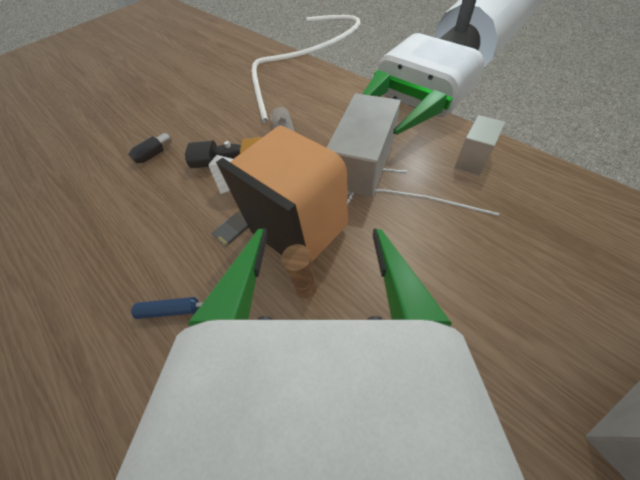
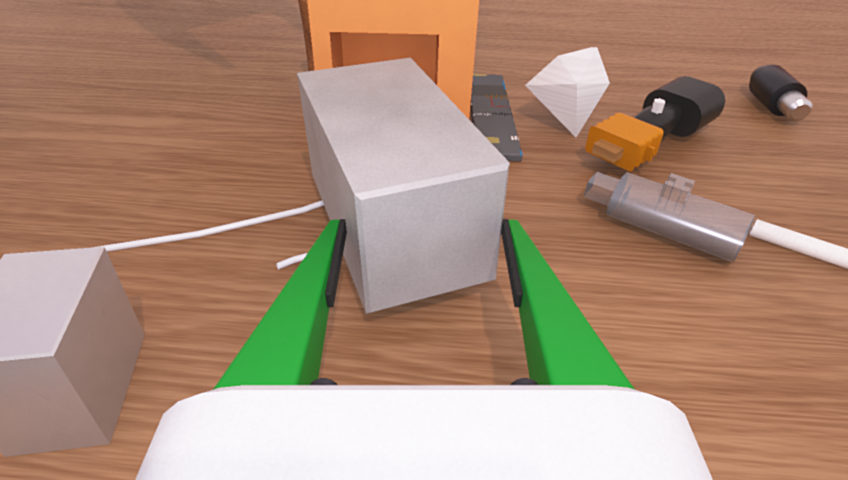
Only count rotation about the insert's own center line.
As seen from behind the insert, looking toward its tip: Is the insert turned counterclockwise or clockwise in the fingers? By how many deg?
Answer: 0.0°
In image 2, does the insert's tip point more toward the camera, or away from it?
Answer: Away
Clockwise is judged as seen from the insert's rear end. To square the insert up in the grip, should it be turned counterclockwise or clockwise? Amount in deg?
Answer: 0.0°
